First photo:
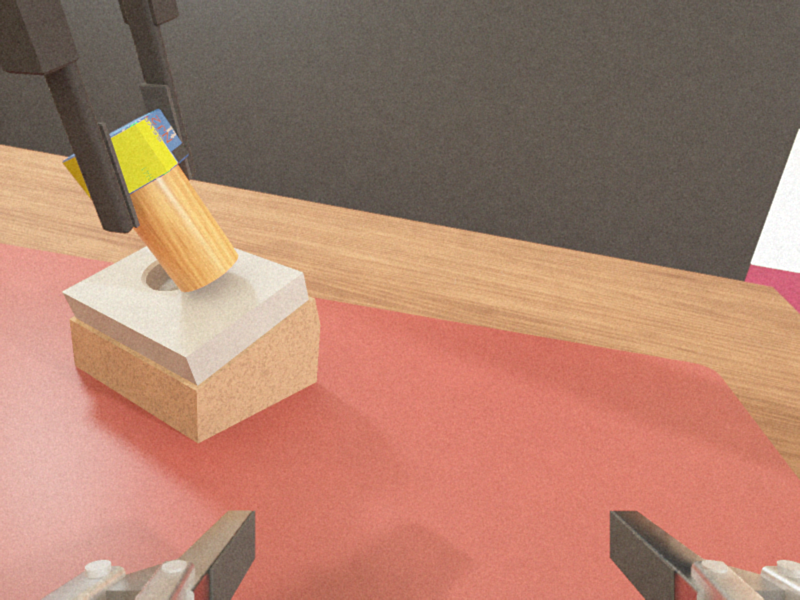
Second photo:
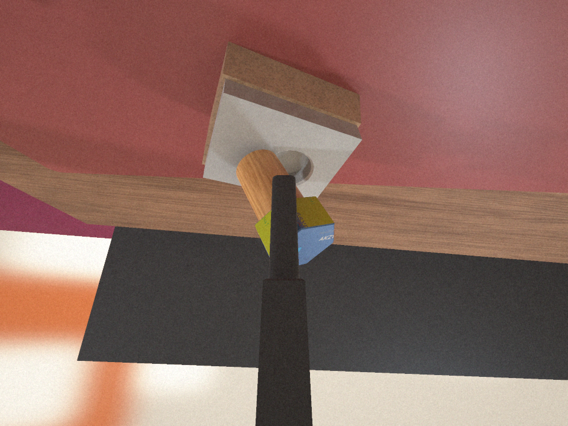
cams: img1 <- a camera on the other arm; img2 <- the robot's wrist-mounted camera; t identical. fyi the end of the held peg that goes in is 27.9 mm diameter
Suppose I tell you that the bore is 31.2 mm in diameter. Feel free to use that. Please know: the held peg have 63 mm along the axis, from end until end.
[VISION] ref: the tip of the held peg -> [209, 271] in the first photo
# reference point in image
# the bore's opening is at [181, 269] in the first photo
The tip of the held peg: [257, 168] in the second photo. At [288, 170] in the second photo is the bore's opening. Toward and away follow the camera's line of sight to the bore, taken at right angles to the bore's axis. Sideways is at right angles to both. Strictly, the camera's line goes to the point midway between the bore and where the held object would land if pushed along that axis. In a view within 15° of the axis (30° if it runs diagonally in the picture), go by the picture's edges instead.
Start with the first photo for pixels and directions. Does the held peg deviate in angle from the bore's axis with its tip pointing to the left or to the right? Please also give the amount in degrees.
Right, 16°

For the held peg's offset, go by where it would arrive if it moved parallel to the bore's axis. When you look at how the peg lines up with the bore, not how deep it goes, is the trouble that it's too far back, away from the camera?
No

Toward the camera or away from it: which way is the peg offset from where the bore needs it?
Toward

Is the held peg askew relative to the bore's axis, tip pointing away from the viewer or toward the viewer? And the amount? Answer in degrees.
Toward, 14°

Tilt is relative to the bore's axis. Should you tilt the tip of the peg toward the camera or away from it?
away
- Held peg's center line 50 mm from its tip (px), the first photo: [133, 165]
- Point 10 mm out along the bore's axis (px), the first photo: [174, 249]
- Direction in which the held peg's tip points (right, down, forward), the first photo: [0.42, 0.77, 0.48]
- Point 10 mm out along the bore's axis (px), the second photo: [289, 181]
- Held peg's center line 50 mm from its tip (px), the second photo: [292, 229]
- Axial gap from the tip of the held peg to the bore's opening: 5.2 mm
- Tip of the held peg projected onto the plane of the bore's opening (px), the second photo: [257, 162]
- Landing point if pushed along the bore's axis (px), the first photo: [212, 282]
